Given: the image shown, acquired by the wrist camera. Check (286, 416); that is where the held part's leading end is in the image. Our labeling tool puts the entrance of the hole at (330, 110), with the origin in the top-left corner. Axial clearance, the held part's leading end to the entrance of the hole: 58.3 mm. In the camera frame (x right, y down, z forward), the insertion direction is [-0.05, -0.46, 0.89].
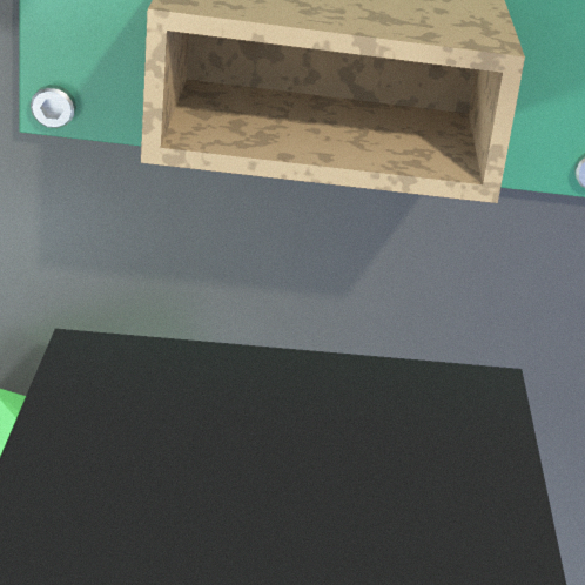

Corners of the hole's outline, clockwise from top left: (166, 30), (503, 72), (482, 184), (160, 147)
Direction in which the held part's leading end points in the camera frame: [-0.05, -0.46, 0.89]
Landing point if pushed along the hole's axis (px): (309, 176)

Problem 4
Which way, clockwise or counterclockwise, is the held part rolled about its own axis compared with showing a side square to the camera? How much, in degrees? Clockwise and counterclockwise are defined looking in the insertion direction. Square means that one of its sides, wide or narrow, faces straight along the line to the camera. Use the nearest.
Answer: 0.0°

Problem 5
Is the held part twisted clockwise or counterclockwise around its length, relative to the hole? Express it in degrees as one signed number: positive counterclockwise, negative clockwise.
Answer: 0.8

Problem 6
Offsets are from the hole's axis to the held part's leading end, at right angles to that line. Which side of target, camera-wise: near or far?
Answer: Far.

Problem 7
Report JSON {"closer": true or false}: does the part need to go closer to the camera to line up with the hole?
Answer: {"closer": true}
